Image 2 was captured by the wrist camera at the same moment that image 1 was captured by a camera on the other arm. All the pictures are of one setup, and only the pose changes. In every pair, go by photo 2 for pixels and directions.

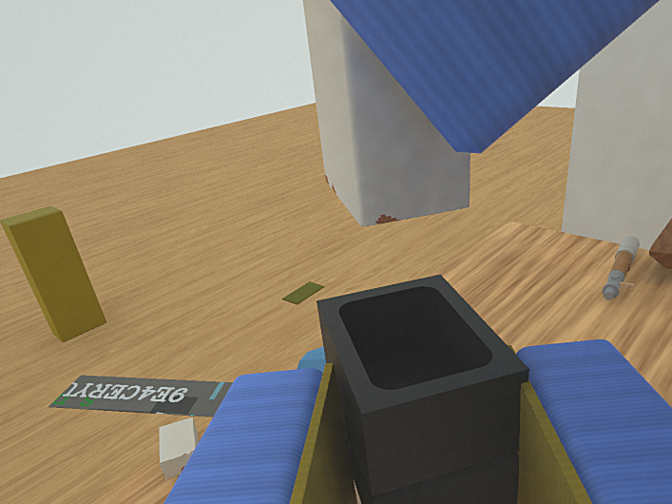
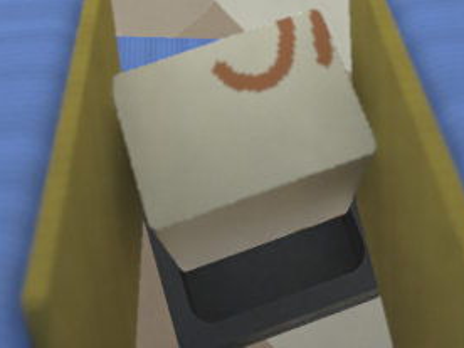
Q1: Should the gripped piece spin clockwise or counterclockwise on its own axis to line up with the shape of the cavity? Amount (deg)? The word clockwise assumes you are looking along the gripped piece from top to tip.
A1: 0 degrees
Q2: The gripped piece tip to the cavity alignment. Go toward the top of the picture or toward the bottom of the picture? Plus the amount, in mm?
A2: 1.1 mm down
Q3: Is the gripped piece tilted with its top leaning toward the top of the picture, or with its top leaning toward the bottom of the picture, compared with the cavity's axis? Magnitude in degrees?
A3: 0 degrees
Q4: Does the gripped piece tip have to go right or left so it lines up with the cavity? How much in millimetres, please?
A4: 1.2 mm right
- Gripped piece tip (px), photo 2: (246, 182)

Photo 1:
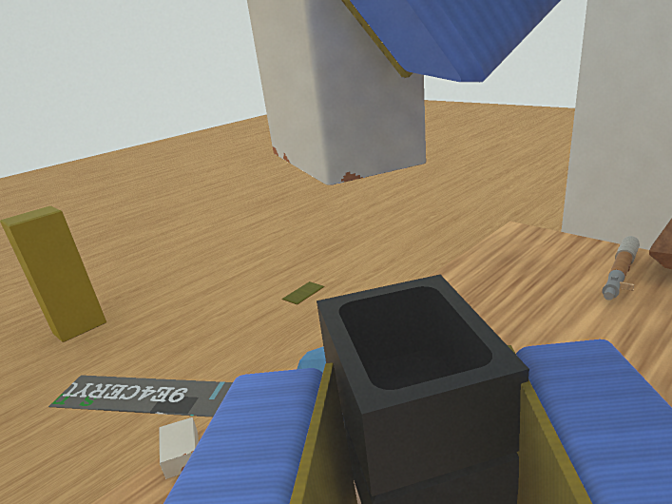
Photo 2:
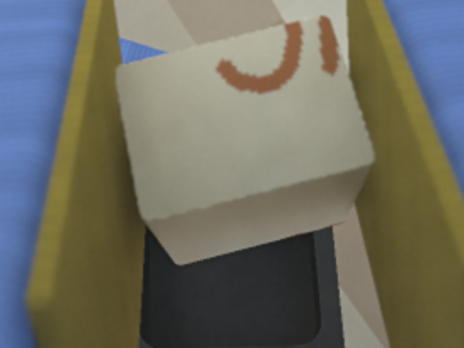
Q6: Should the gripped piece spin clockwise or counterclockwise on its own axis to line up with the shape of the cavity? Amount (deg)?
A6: 11 degrees clockwise
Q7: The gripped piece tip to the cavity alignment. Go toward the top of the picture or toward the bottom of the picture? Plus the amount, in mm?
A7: 5.1 mm down
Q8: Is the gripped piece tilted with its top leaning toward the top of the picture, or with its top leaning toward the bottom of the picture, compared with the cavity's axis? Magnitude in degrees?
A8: 0 degrees
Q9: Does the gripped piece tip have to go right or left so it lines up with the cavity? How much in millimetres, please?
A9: 2.7 mm left
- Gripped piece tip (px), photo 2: (246, 182)
